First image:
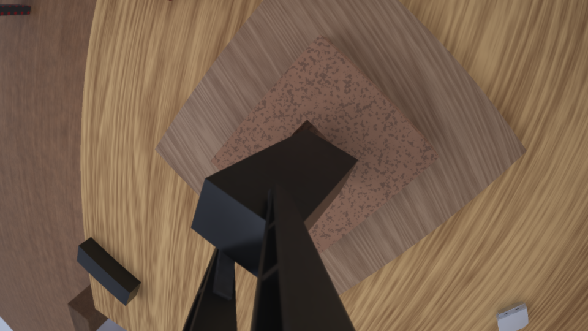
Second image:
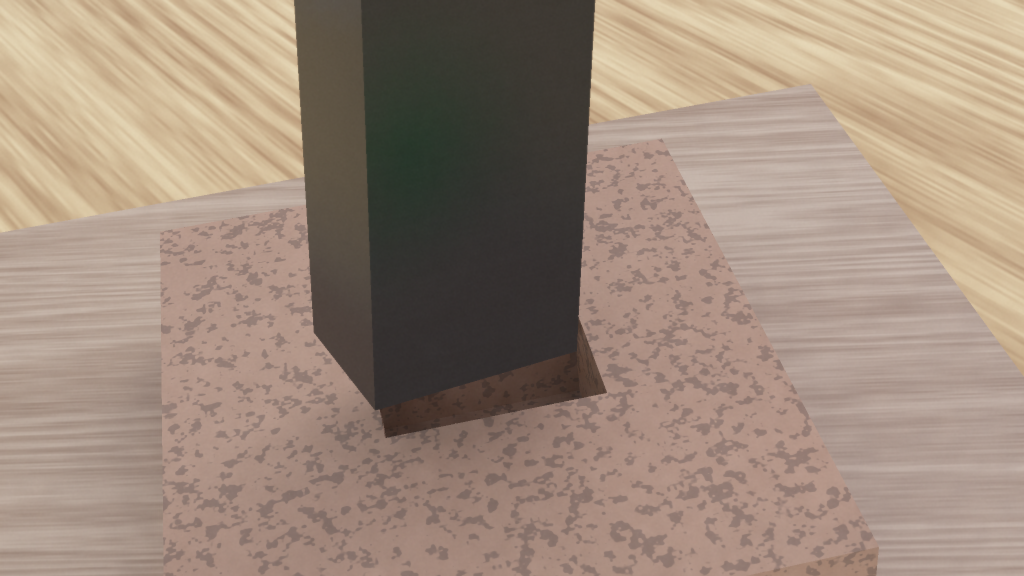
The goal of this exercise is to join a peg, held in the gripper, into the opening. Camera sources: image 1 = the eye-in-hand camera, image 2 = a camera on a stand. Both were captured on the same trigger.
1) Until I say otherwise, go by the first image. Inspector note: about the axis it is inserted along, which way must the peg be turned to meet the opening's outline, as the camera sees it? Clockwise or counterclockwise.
clockwise

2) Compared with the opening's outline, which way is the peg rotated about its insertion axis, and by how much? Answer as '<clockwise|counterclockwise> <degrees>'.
counterclockwise 18

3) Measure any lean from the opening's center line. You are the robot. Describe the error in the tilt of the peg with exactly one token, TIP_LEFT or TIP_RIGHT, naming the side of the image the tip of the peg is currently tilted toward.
TIP_RIGHT

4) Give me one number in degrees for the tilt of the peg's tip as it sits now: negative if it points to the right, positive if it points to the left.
-9°

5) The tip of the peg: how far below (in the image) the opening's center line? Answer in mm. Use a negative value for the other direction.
1

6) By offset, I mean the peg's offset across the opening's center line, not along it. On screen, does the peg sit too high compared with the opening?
No

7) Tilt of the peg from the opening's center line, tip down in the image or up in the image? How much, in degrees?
1° down

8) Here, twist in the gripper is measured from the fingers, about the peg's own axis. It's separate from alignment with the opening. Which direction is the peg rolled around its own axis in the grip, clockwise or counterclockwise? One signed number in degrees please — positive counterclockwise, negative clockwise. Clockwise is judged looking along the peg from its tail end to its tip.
16

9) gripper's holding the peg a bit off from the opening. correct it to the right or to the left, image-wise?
to the left

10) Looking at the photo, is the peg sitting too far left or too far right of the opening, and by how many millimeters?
Too far right, 8 mm

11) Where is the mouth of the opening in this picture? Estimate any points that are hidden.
(314, 154)

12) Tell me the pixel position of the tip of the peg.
(323, 161)

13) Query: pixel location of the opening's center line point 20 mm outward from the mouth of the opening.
(307, 163)

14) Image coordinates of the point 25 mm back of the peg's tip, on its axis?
(308, 173)

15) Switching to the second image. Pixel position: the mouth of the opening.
(482, 365)

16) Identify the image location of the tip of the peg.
(444, 341)

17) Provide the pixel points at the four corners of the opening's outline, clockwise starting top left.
(366, 339), (571, 298), (607, 392), (385, 438)

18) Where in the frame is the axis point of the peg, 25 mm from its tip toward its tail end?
(443, 213)

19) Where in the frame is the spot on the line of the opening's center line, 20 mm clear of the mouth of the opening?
(470, 277)

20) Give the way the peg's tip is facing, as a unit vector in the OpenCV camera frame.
[-0.02, 0.85, 0.52]

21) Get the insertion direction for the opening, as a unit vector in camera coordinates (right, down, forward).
[0.09, 0.78, 0.62]

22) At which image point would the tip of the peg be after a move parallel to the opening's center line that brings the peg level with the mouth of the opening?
(451, 389)

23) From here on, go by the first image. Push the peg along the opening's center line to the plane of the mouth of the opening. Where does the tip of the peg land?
(326, 156)

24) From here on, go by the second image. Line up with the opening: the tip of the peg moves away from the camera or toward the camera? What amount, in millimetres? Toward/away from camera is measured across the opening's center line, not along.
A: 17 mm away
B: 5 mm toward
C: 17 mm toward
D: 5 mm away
D

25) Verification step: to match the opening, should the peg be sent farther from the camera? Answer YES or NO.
YES
